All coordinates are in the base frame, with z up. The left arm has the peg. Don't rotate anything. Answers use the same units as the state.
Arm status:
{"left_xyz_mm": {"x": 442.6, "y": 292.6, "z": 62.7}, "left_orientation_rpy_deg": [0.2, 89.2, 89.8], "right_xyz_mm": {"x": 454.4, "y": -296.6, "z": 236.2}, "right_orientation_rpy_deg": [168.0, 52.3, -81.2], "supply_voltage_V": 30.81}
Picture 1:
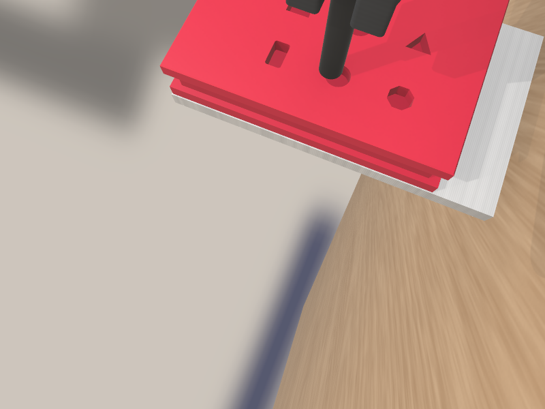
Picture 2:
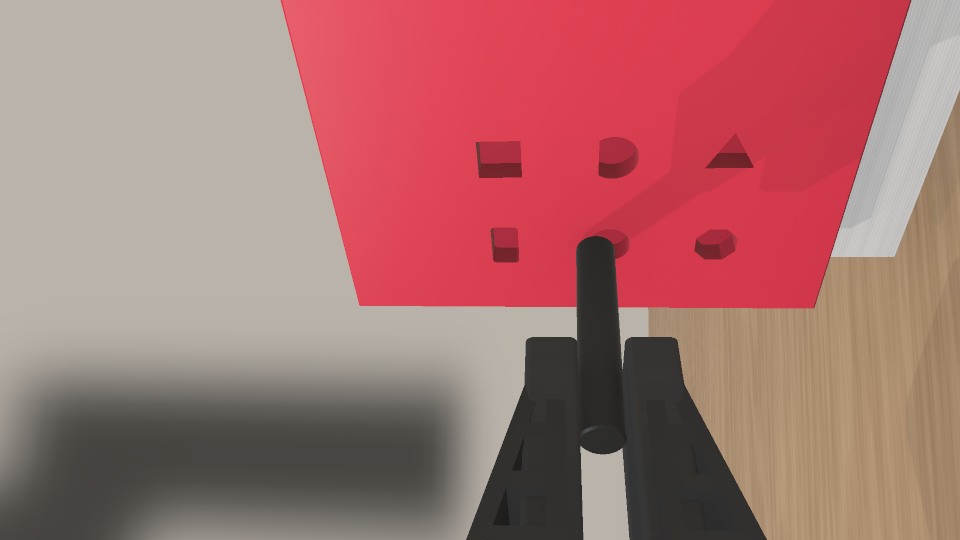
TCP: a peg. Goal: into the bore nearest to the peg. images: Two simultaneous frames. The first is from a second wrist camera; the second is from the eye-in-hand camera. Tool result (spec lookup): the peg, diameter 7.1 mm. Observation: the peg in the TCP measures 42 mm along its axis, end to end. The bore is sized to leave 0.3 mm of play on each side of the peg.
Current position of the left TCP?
{"x": 442.6, "y": 292.6, "z": 62.7}
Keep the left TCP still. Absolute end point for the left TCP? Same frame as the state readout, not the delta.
{"x": 442.6, "y": 292.6, "z": 62.7}
